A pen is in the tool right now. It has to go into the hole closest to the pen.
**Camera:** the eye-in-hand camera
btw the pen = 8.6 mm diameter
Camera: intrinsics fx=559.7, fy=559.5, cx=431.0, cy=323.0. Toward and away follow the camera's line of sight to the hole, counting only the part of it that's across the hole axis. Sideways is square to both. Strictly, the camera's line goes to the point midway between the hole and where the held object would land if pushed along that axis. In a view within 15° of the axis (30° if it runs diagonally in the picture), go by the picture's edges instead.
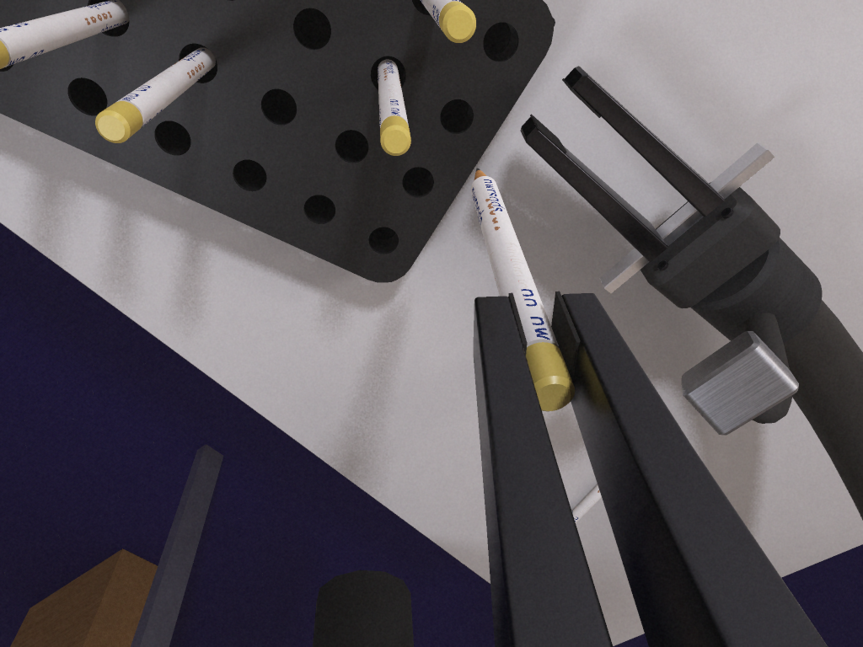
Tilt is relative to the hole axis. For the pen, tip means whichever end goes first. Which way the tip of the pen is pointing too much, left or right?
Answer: It points too much to the right.
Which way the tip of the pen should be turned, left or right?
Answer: It should be turned to the left.
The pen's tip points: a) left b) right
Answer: b
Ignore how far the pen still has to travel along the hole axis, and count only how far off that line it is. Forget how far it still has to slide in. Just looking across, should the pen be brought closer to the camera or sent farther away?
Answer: closer
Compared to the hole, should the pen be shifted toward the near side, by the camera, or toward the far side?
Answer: Toward the near side, 3.3 mm.
